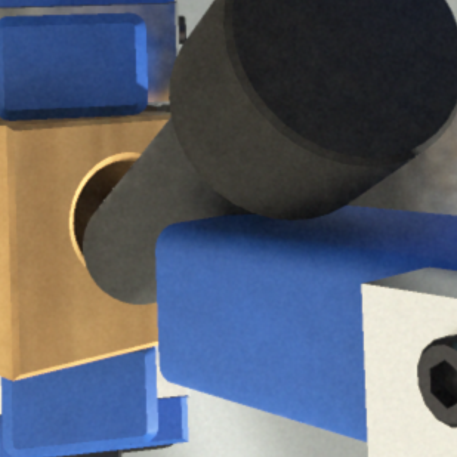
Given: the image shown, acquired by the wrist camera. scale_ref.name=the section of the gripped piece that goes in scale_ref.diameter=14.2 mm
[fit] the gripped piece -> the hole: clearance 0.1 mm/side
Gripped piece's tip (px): [140, 247]
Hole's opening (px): [127, 217]
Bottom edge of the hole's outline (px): [116, 273]
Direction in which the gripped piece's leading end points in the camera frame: [-0.42, 0.42, 0.80]
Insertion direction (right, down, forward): [-0.70, 0.06, 0.71]
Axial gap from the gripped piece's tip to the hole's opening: 0.0053 m
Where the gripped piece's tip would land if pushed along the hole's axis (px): [117, 243]
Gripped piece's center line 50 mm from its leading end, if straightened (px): [445, 297]
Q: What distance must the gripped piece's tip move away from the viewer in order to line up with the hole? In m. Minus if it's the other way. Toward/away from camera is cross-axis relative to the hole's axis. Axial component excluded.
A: 0.0008
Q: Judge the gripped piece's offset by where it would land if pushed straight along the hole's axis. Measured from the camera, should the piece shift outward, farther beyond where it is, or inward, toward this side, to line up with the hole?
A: Outward
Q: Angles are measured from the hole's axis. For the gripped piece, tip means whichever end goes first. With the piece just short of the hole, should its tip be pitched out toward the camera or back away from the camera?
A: Out toward the camera
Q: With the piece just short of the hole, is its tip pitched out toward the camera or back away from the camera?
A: Back away from the camera
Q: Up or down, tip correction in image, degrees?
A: Up 17°
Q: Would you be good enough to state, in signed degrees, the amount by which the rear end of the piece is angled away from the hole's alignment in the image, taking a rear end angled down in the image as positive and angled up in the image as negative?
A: -17°
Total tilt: 27°
